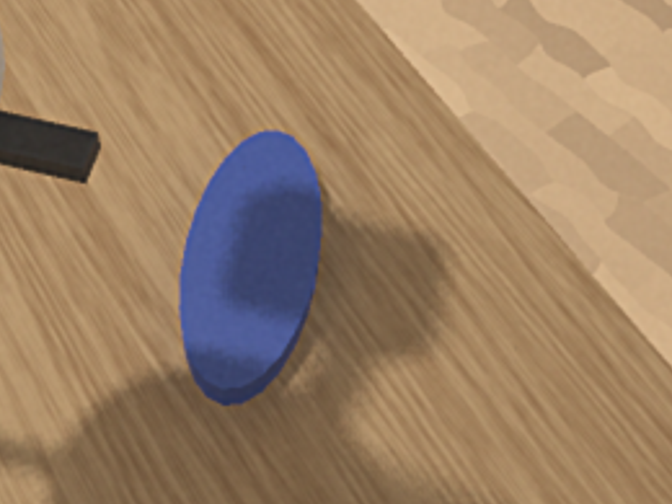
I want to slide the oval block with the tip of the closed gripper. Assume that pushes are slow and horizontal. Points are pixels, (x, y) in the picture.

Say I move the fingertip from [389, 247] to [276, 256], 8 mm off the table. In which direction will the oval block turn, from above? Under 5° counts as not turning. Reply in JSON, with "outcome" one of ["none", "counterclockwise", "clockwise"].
{"outcome": "none"}
